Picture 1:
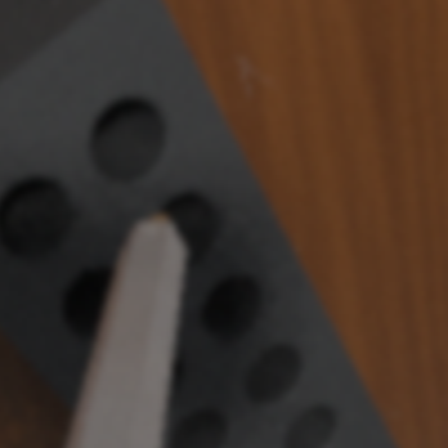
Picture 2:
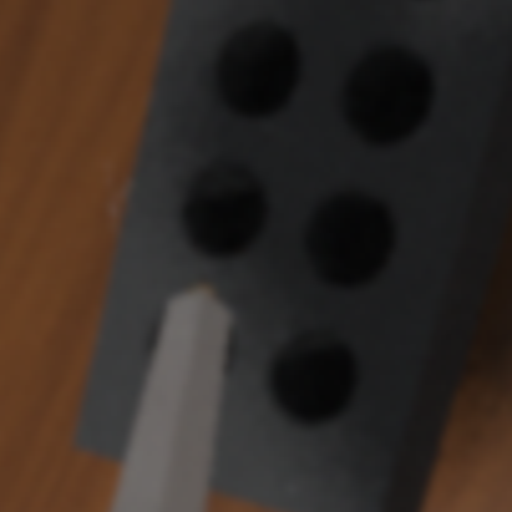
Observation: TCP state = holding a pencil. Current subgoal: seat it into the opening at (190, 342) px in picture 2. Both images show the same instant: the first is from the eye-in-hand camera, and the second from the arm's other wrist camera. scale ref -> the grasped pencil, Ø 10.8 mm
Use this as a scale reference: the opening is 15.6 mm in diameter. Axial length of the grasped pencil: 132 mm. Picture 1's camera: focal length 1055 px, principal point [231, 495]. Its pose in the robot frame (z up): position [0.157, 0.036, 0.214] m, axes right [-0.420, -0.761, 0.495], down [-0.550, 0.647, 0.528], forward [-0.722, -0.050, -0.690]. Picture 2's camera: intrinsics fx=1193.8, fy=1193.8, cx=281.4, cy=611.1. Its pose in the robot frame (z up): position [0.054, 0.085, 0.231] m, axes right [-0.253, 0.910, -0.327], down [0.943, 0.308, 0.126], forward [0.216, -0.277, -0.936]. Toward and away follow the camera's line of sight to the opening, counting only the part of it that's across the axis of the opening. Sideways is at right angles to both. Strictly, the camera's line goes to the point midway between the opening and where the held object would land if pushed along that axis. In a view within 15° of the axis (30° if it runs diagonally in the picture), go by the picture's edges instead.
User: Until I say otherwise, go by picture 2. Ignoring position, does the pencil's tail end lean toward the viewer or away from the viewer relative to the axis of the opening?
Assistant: toward

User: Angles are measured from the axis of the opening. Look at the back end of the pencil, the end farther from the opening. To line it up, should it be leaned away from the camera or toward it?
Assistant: Away

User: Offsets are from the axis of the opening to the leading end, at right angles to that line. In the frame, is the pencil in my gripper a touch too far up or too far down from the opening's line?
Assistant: up

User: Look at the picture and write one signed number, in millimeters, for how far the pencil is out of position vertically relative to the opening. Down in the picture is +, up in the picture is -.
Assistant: -9.8 mm

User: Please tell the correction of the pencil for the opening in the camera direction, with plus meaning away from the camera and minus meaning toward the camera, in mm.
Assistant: +4.4 mm

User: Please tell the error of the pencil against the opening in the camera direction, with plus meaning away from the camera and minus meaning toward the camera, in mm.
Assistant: -4.4 mm
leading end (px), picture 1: [161, 214]
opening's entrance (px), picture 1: [131, 142]
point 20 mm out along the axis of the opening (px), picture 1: [180, 176]
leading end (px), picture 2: [205, 285]
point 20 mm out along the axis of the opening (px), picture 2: [140, 332]
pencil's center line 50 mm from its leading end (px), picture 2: [181, 401]
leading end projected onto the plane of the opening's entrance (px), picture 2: [227, 292]
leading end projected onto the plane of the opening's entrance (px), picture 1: [138, 197]

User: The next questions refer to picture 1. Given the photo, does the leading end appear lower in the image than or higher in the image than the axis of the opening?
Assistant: lower

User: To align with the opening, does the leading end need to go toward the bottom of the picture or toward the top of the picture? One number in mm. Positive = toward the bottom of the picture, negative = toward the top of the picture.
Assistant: -7.5
